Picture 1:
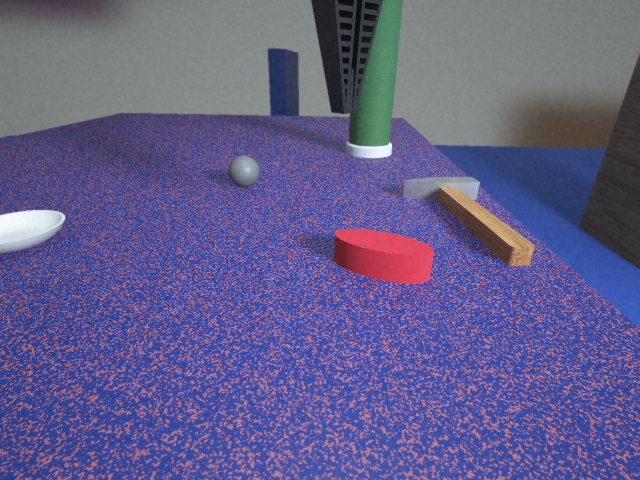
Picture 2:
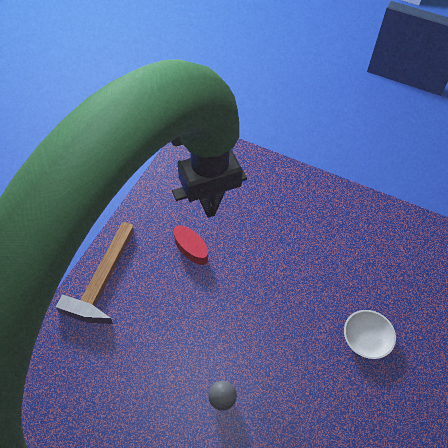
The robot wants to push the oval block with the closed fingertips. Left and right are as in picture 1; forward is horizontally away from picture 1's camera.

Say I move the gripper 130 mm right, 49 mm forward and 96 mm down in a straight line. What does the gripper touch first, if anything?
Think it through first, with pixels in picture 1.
Path of the gripper's tip: (343, 112) to (475, 216)
Height above the table: 126 mm to 30 mm
Nothing is in the way.
Answer: Nothing
